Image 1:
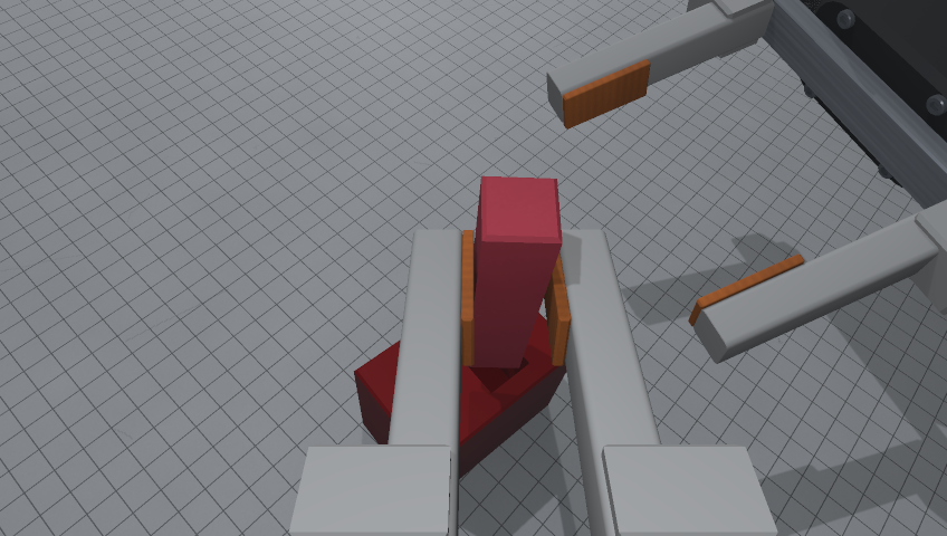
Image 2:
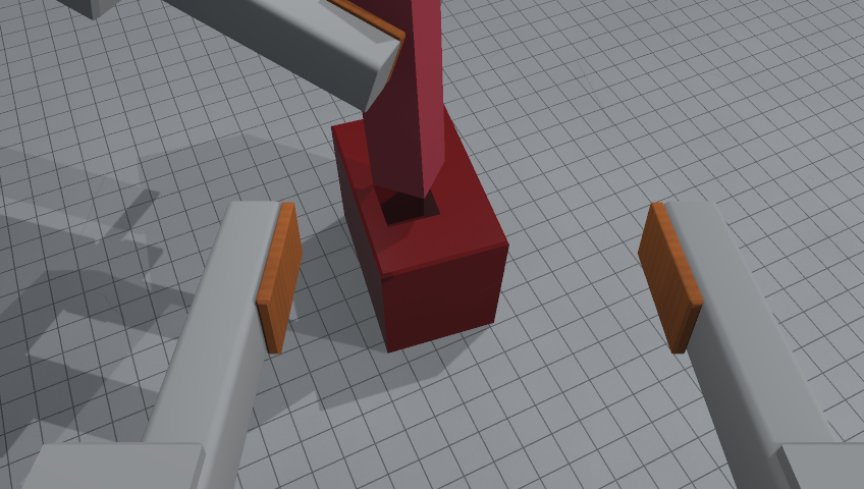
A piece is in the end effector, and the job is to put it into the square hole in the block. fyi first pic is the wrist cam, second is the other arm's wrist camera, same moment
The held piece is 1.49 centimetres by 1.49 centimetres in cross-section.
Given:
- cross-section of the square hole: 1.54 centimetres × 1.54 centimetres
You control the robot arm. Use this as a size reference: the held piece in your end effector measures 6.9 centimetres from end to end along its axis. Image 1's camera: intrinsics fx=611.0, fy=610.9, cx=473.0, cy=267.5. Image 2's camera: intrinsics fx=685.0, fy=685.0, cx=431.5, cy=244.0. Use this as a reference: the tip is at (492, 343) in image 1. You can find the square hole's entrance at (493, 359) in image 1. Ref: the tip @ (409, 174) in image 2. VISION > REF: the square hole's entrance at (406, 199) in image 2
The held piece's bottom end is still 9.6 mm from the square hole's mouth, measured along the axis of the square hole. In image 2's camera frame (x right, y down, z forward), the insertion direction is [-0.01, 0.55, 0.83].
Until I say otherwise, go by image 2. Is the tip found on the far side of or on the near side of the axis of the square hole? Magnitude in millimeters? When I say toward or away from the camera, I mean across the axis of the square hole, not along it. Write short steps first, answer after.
Image 2: tip at (409, 174), square hole at (406, 199)
Image 1: tip at (492, 343), square hole at (493, 359)
Let g be the gap along the axis, d the offset away from image 2's camera, and s the offset to the right in image 2
s ≈ 1.0 mm
In image 2 it looks 6.9 mm out along the axis: 0.61 g + 0.79 d = 6.9
In image 1 it looks 4.1 mm out along the axis: 0.43 g - 0.58 d + 0.69 s = 4.1
Solving: g = 9.7 mm, d = 1.3 mm
Final answer: far side, 1.3 mm
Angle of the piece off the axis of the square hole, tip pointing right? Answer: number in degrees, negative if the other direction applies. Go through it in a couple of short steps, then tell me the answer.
Tip at (409, 174)
50 mm back along its center line: (395, 14)
If it were straight, that would be at (406, 23)
The difference has a component of 11.0 px left
At about 4.69 px/mm, that's 11.0 / 4.69 = 2.3 mm
Its upper end leans asin(2.3 / 50) = 3° that way, so its tip points right
Final answer: 3
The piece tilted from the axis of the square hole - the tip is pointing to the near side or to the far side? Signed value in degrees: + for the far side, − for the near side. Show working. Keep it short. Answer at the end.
If it were straight, the piece would be seen about 40° from end-on
It's seen about 43° from end-on
Its upper end leans 43 - 40 = 3° to the far side, so its tip points to the near side
Final answer: -3
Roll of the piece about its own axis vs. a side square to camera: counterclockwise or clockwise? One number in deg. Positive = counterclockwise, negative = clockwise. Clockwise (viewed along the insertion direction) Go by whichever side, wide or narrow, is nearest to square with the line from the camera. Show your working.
Across its tip, its midline runs from (387, 168) to (432, 180)
Square to the camera, that would run from (385, 176) to (433, 172)
So it's rolled about 27° clockwise
Final answer: -27
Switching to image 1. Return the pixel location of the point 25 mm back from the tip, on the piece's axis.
(500, 306)
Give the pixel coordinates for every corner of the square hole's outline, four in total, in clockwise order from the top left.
(457, 354), (496, 327), (529, 363), (491, 393)
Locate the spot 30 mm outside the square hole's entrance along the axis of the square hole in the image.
(507, 310)
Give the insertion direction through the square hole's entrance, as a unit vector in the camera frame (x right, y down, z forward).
[-0.09, 0.54, 0.84]
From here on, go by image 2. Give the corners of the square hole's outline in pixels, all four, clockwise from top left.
(373, 185), (424, 173), (440, 214), (387, 227)
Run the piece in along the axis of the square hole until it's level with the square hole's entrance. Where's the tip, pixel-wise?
(410, 196)
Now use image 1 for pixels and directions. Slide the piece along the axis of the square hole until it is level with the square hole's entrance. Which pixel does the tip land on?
(488, 357)
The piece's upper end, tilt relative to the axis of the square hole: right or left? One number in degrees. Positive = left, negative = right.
1
